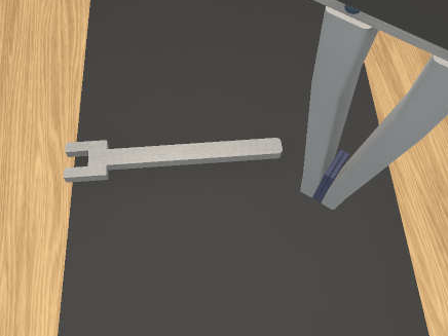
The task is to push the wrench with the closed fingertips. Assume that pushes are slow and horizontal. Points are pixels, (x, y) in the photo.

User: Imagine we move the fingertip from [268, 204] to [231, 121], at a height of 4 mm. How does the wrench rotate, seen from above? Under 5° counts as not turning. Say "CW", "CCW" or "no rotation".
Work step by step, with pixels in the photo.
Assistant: In the photo, it goes mostly up.
The center of mass is at [163, 155].
The push's line passes right of the center of mass.
Pushing up, right of the center of mass, turns it counterclockwise.
Answer: CCW
